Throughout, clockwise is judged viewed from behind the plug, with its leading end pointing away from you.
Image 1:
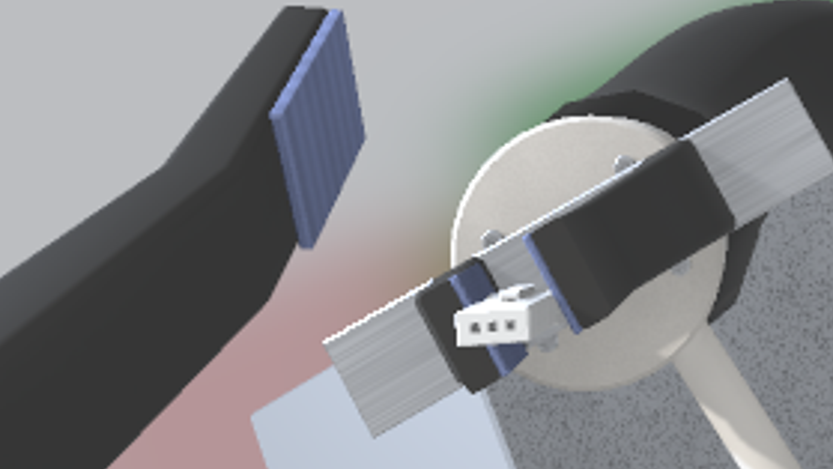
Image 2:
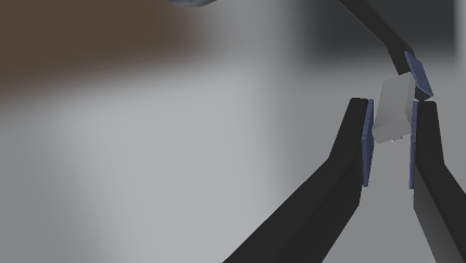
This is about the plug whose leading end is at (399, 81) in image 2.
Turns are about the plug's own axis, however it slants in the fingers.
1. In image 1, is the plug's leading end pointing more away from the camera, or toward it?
Toward

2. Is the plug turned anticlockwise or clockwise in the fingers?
Anticlockwise

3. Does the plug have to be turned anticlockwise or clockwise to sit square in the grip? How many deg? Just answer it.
25° clockwise
